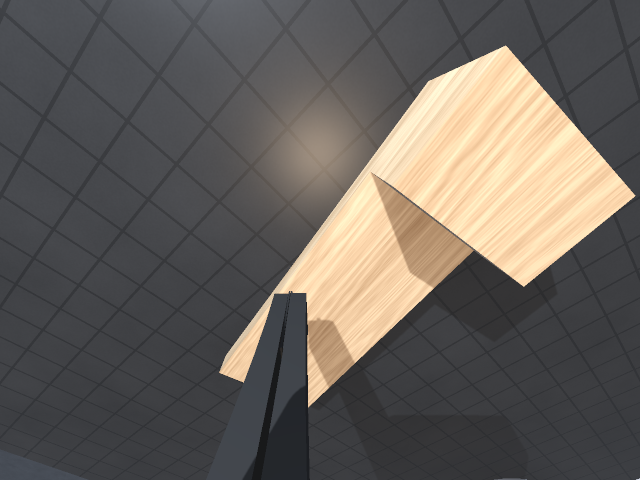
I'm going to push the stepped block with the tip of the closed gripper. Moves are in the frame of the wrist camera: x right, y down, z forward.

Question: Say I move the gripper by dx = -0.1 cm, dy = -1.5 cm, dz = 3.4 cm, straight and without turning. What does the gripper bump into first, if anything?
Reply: The stepped block
